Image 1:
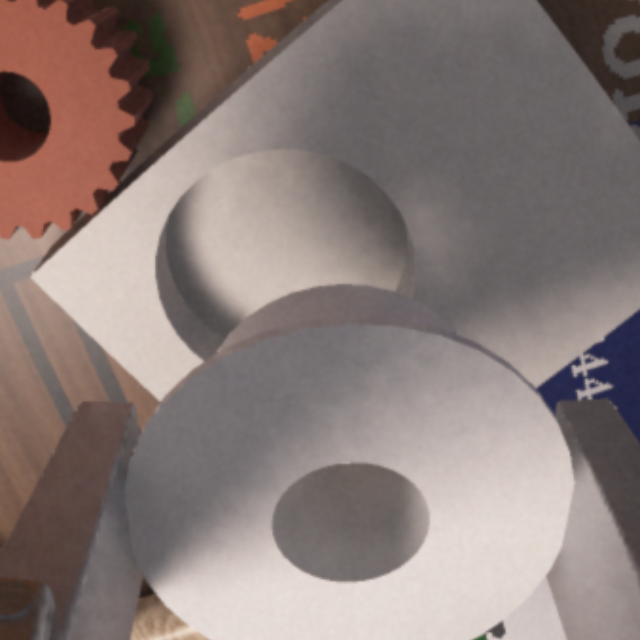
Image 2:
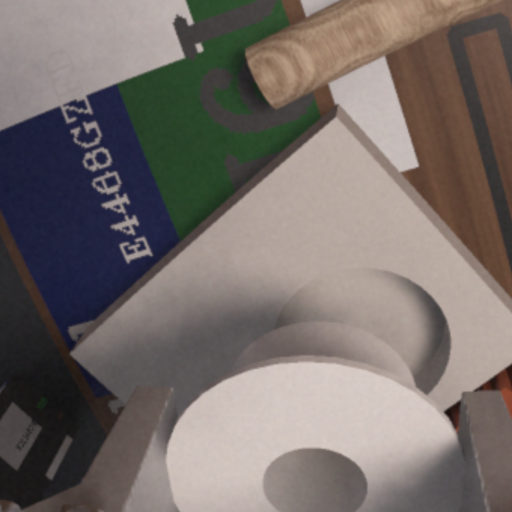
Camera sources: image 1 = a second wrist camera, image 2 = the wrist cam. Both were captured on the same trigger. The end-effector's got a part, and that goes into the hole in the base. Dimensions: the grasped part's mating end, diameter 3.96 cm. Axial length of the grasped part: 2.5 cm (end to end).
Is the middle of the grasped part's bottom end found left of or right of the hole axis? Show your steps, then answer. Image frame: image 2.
Leading end at (321, 404), hole at (361, 348)
Gap along the axis ≈ 32.8 mm
Pushed straight in, it lands at (327, 325)
Its miss has a component of 35.0 px left
Scale that way ≈ 4.04 px/mm
Offset = 35.0 / 4.04 = 8.7 mm
=> Left
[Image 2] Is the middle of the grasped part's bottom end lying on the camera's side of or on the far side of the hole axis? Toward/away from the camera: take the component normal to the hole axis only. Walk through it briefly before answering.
Image 2: leading end at (321, 404), hole at (361, 348)
Image 1: leading end at (342, 411), hole at (285, 275)
Let g be the gap along the axis, d the offset away from image 2's camera, and s the offset to the right in image 2
s ≈ -8.7 mm
In image 2 it looks 11.5 mm out along the axis: 0.52 g + 0.85 d + 0.04 s = 11.5
In image 1 it looks 18.9 mm out along the axis: 0.4 g - 0.92 d = 18.9
Solving: g = 32.9 mm, d = -6.2 mm
=> Camera's side
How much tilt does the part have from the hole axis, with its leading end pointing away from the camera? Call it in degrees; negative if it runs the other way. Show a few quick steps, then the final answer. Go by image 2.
Leading end at (321, 404)
20 mm back along its center line: (316, 467)
If it were straight, that would be at (316, 467)
The difference has a component of 0.0 px towards the camera
At about 4.05 px/mm, that's 0.0 / 4.05 = 0.0 mm
Its back end leans asin(0.0 / 20) = 0° that way
=> 0
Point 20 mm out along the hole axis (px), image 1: (283, 329)
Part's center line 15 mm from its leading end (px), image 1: (347, 473)
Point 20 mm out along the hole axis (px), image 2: (361, 394)
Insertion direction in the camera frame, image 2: [-0.01, -0.34, 0.94]
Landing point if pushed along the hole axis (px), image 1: (333, 310)
